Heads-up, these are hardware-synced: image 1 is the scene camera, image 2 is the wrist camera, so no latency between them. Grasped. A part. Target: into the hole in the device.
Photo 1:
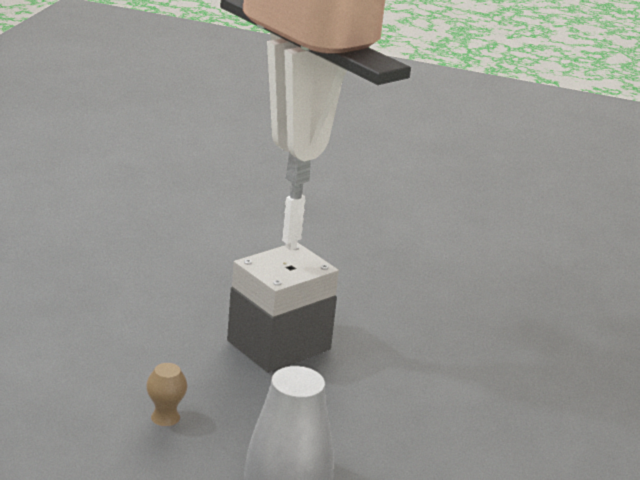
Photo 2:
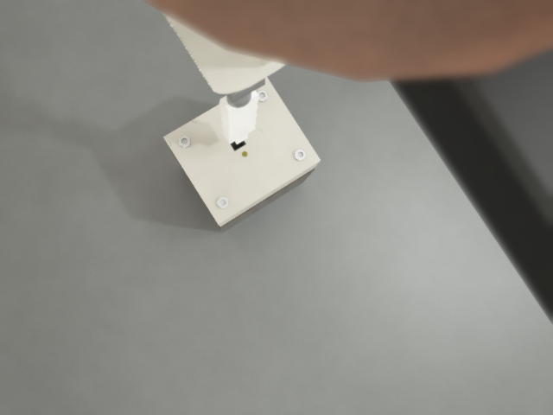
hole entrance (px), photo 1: [290, 267]
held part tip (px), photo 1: [291, 247]
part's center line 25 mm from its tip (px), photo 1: [294, 207]
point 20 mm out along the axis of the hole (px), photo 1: [293, 234]
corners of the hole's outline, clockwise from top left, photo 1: [284, 267], [291, 265], [296, 268], [290, 270]
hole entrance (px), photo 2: [236, 142]
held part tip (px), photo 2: [238, 136]
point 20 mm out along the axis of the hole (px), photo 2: [236, 125]
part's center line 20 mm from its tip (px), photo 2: [239, 113]
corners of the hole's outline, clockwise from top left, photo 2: [228, 139], [238, 133], [245, 144], [234, 150]
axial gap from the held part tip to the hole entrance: 12 mm
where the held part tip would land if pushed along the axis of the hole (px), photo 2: [239, 144]
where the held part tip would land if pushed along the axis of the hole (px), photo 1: [289, 267]

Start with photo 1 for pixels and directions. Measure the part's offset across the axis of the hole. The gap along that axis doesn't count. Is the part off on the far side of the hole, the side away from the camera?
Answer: Yes

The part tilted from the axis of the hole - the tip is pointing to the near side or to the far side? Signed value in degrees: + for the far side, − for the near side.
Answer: 4
